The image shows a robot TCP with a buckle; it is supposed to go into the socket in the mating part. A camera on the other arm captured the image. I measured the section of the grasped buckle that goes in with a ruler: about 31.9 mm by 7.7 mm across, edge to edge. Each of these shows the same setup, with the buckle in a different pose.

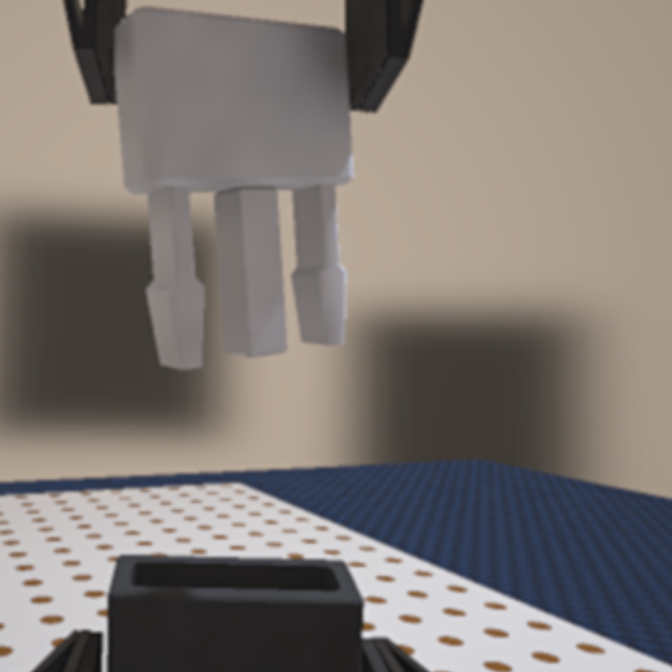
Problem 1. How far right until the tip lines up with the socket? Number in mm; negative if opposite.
-2.2
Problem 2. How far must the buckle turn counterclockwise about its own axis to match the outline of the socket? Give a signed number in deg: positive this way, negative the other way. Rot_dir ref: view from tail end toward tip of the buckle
-28
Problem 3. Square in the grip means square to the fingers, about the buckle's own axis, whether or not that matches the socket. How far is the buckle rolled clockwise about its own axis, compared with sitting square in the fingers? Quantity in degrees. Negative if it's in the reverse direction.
-28
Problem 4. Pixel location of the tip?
(255, 353)

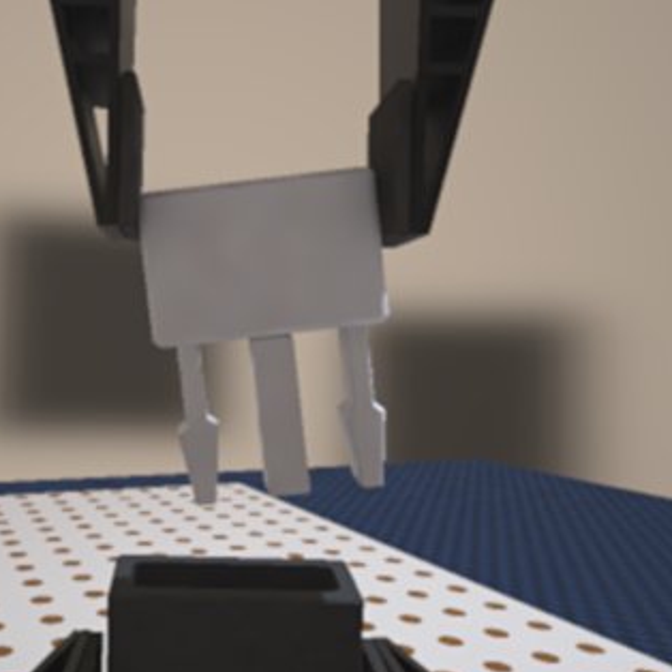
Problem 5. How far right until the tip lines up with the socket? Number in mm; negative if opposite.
-7.9
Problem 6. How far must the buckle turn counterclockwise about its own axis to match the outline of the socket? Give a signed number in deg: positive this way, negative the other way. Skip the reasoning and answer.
+1
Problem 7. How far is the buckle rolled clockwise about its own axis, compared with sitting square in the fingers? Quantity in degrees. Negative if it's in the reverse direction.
+1
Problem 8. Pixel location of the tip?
(286, 488)

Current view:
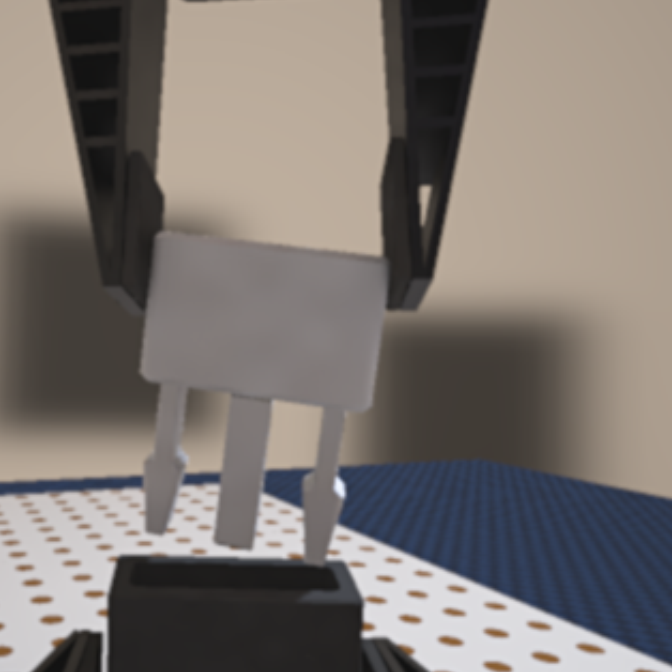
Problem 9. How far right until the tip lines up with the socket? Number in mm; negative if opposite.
0.0
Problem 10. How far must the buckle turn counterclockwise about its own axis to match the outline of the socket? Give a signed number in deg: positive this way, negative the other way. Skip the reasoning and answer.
+10
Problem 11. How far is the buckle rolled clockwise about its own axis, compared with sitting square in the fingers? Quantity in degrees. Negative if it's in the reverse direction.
0
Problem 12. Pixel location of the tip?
(235, 539)
